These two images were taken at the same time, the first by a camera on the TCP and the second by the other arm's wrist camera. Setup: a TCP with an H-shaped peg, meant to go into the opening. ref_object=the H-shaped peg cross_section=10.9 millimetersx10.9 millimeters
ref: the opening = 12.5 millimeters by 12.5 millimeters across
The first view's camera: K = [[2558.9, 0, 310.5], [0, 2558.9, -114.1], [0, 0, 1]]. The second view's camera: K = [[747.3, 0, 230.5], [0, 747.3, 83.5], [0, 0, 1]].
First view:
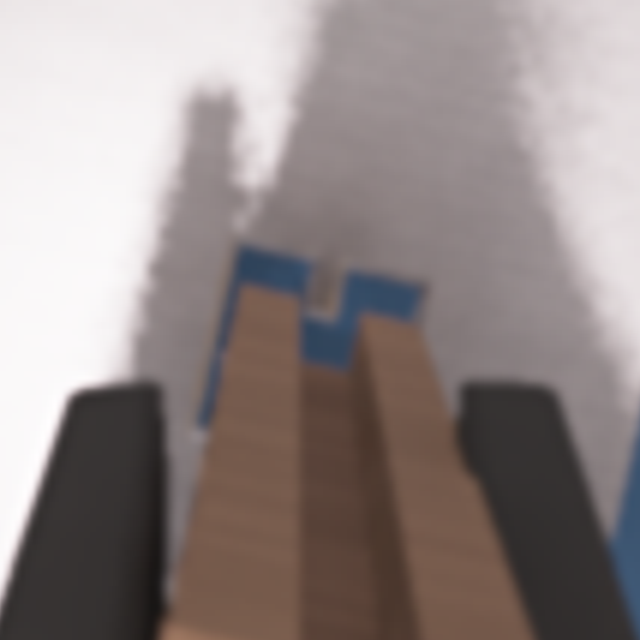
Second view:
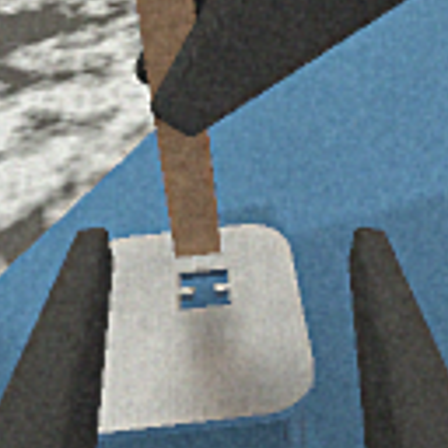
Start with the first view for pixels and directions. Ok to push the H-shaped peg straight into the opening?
Yes. It's lined up and straight, so push it straight in.

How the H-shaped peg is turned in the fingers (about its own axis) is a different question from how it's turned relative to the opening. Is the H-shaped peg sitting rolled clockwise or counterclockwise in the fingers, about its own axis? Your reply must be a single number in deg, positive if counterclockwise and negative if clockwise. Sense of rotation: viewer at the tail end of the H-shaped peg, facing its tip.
-13
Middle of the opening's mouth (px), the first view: [309, 358]
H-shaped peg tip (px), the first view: [310, 395]
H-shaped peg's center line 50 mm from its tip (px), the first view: [313, 589]
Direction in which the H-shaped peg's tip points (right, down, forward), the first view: [0.00, 0.04, 1.00]
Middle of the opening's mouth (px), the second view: [203, 287]
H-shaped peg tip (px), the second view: [197, 240]
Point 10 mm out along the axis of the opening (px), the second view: [199, 257]
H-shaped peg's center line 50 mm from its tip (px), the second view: [173, 57]
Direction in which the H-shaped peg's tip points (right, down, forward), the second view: [0.08, 0.86, 0.50]
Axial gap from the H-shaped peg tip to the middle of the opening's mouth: 15.6 mm
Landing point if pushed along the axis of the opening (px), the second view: [203, 286]
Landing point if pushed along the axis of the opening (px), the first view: [309, 358]
